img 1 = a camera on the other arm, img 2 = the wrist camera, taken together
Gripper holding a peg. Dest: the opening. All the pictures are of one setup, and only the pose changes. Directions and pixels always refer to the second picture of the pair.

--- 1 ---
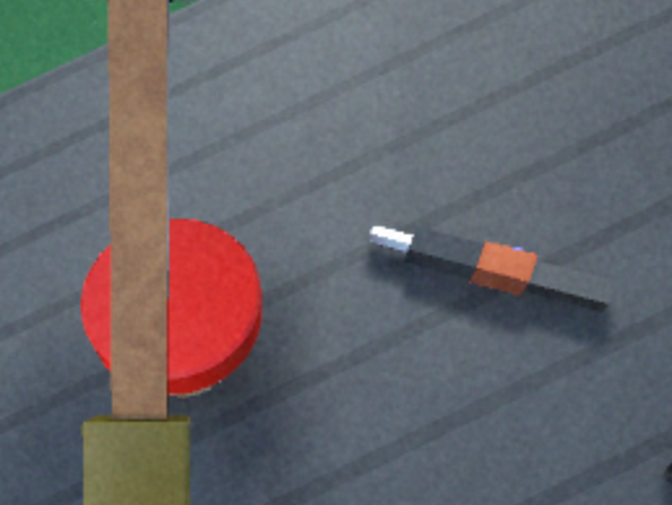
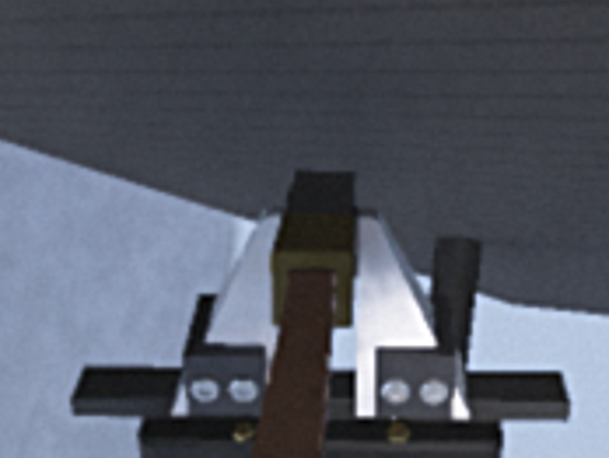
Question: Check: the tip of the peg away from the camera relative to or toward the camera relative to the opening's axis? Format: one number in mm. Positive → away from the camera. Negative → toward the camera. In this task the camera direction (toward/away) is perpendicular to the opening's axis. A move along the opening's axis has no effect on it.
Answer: 0.0

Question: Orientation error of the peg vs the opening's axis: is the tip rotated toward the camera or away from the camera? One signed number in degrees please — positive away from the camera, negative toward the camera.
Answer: 0

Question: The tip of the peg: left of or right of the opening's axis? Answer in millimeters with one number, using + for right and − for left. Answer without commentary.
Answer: 0.2
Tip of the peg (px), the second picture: [313, 291]
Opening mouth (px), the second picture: [312, 290]
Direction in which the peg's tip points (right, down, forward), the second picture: [-0.01, -0.32, 0.95]
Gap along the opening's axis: 0.2 mm

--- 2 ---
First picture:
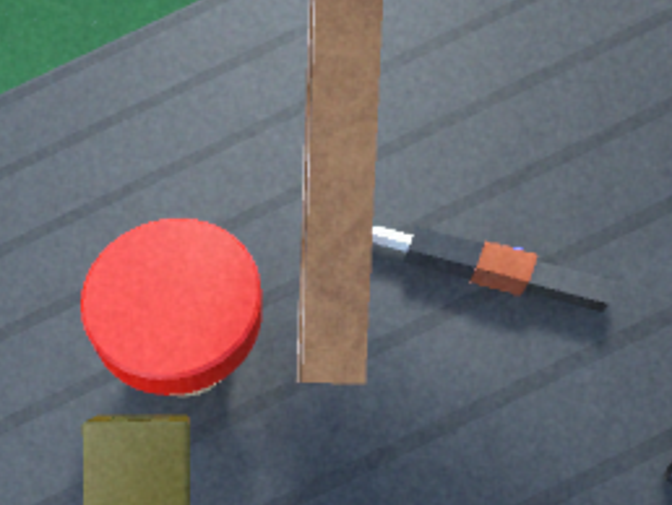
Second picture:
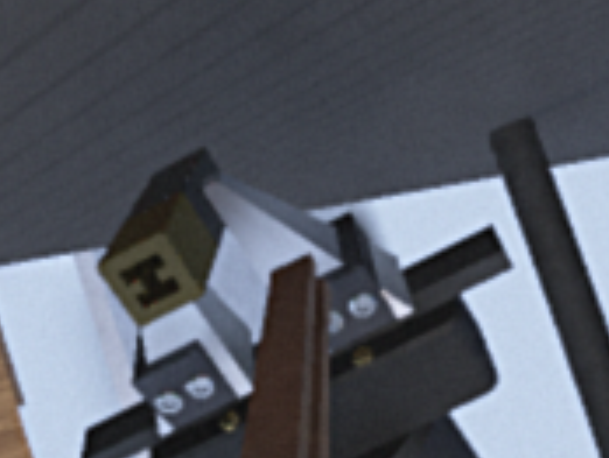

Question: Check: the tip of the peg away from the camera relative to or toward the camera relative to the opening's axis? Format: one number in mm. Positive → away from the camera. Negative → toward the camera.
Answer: -10.1

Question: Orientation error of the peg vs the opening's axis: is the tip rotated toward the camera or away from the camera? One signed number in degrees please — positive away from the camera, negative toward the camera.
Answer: 0

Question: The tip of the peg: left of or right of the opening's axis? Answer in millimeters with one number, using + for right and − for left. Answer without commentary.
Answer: 24.2
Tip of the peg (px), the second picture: [300, 279]
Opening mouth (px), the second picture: [150, 281]
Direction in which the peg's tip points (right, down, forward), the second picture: [-0.04, -0.36, 0.93]
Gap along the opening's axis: 5.3 mm

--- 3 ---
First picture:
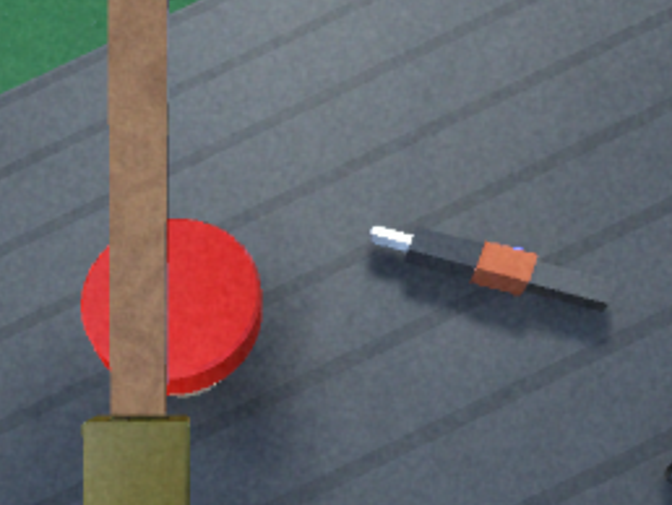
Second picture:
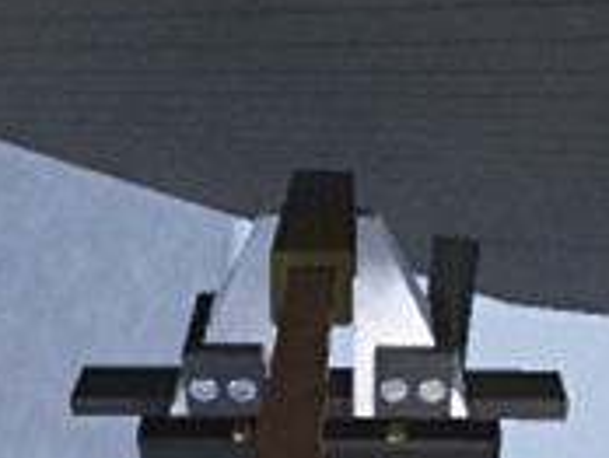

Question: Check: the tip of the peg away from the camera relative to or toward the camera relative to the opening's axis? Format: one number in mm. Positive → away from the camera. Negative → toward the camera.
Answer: 0.0

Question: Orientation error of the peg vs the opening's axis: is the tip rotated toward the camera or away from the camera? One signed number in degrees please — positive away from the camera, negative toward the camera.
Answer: 0

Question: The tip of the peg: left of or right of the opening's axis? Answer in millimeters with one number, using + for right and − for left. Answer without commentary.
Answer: 0.0
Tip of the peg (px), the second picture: [311, 291]
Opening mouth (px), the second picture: [311, 289]
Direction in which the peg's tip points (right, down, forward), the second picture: [-0.01, -0.32, 0.95]
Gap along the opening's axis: 0.7 mm
